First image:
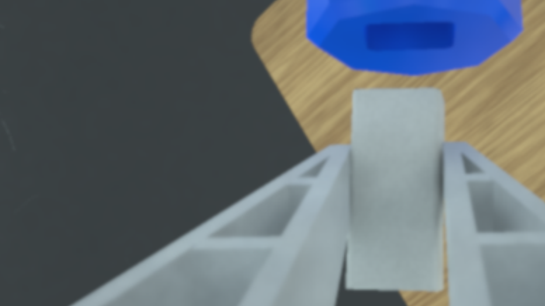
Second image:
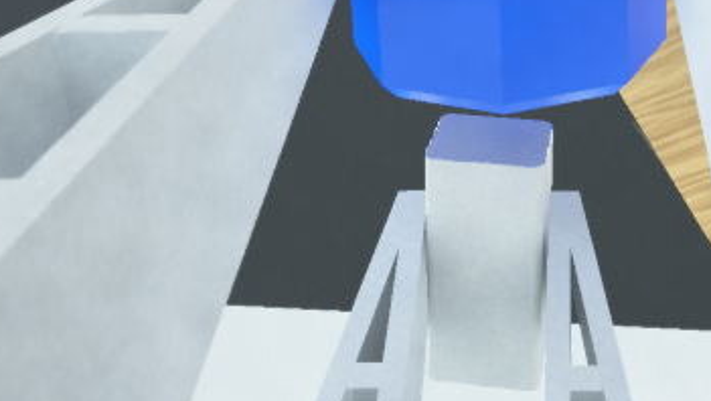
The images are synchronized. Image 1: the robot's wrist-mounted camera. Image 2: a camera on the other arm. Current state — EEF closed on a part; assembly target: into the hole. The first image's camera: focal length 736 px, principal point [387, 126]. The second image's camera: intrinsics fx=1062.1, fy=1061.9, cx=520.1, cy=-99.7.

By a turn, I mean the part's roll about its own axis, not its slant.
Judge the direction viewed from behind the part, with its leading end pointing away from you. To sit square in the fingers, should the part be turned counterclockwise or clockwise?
Clockwise
